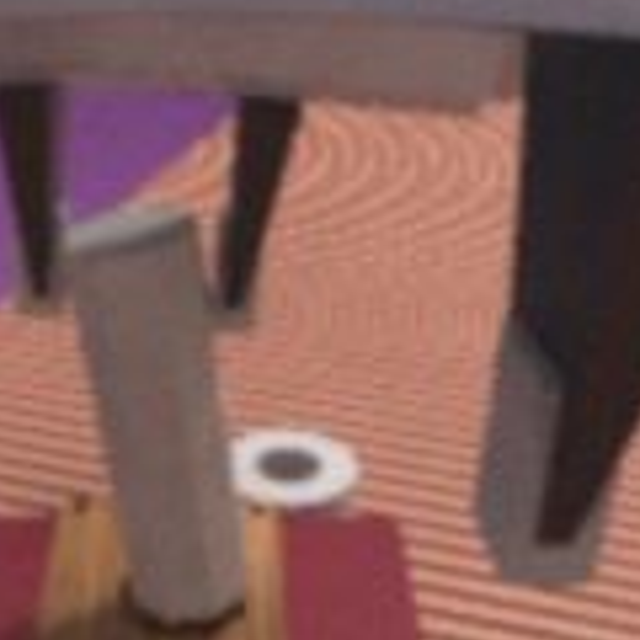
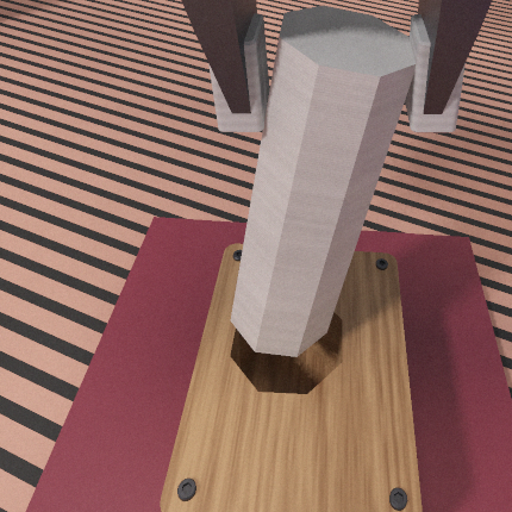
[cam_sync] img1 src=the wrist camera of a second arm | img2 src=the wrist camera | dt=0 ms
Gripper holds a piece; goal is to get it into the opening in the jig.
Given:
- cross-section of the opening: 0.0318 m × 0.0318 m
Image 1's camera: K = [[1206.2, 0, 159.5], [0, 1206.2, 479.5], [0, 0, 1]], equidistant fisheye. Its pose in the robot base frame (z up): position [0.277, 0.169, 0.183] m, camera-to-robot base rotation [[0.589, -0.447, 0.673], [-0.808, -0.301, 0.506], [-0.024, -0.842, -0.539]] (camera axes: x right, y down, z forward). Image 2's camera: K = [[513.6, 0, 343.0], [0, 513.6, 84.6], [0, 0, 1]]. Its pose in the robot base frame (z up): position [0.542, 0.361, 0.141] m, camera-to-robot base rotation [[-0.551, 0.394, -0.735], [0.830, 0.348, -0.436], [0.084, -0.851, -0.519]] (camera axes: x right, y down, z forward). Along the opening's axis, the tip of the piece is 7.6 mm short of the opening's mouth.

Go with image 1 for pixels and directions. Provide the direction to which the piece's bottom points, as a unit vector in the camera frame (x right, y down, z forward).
[0.15, 0.84, 0.53]
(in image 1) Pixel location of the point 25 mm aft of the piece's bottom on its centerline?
[177, 497]
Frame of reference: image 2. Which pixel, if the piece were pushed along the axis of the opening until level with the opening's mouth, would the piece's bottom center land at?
[280, 324]
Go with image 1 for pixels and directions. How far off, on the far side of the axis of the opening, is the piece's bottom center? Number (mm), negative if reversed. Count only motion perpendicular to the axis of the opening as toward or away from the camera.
-4
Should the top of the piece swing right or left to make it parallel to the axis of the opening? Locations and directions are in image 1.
right
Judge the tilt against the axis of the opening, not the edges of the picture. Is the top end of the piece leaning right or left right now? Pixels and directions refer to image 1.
Left
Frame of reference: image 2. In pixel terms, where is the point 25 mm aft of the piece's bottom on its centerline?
[295, 252]
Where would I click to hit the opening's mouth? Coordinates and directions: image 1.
[182, 597]
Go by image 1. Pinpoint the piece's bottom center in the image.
[192, 582]
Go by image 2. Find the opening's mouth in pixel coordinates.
[288, 337]
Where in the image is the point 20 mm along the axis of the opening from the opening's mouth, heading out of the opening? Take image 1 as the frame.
[180, 531]
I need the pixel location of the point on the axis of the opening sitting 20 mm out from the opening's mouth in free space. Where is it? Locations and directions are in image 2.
[290, 294]
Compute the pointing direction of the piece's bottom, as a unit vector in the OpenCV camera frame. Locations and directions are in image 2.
[-0.21, 0.83, 0.51]
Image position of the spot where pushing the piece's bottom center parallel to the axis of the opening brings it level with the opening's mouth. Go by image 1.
[192, 607]
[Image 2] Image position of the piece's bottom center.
[281, 308]
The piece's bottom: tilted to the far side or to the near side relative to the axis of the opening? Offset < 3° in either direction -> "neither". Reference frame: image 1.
neither
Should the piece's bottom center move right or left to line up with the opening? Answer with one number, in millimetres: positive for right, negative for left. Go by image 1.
-3
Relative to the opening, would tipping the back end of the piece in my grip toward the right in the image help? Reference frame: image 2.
No
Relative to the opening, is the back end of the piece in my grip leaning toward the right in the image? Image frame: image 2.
Yes
